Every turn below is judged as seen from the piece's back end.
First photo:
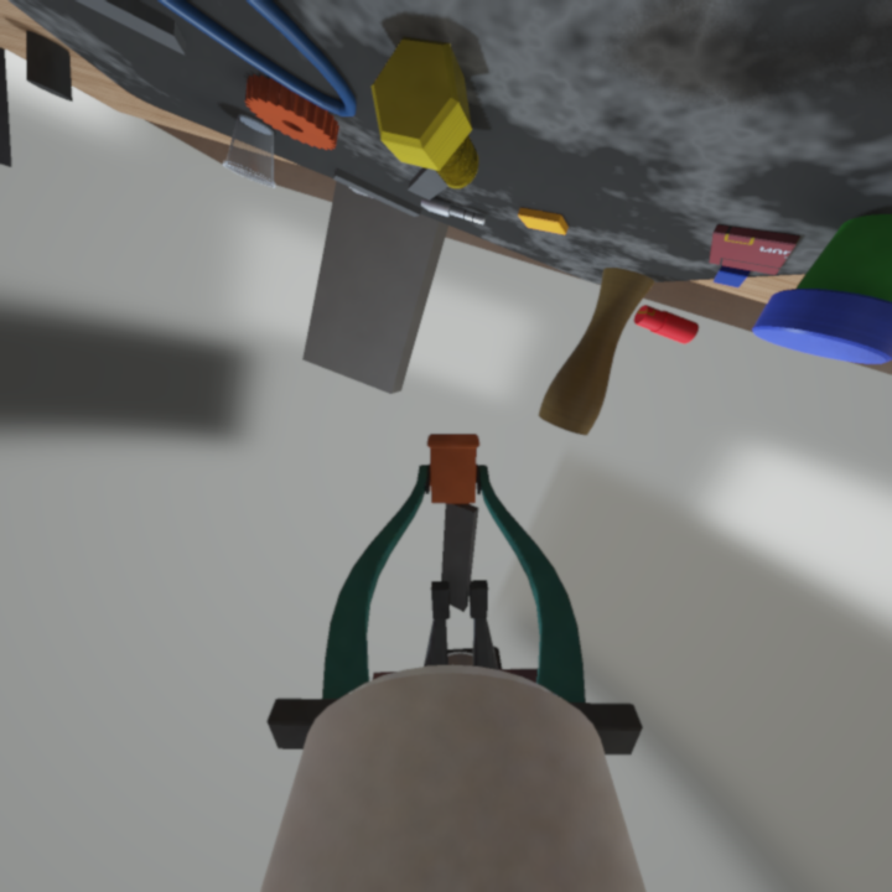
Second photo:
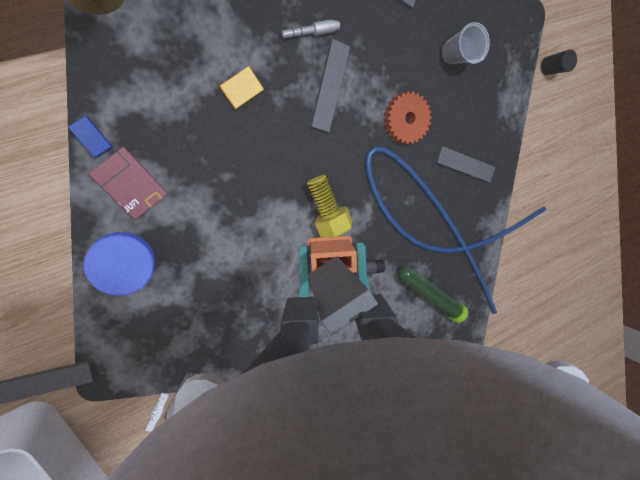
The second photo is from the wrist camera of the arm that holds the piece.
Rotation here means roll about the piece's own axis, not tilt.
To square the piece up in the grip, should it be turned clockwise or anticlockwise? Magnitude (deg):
31° clockwise
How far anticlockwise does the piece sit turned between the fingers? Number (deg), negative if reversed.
31
